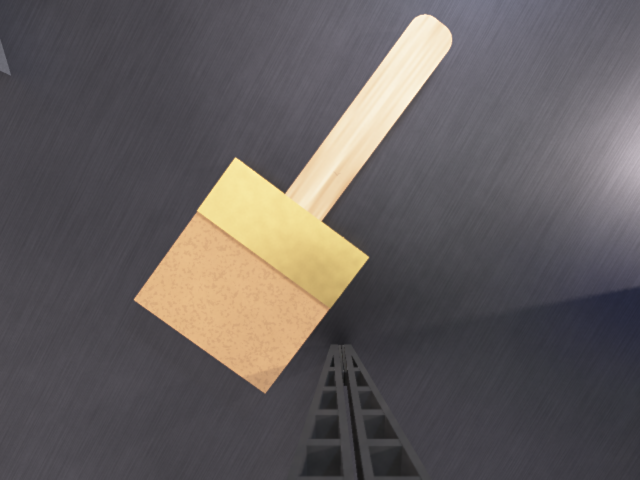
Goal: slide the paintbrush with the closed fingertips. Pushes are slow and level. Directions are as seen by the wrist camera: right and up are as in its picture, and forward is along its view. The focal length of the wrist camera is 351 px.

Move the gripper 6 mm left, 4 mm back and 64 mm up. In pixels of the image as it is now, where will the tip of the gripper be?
(326, 203)

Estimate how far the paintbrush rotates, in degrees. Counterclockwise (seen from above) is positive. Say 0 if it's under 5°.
21

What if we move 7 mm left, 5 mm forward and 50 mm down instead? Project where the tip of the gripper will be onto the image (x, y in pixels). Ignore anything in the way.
(324, 459)

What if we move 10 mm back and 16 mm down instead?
(342, 398)
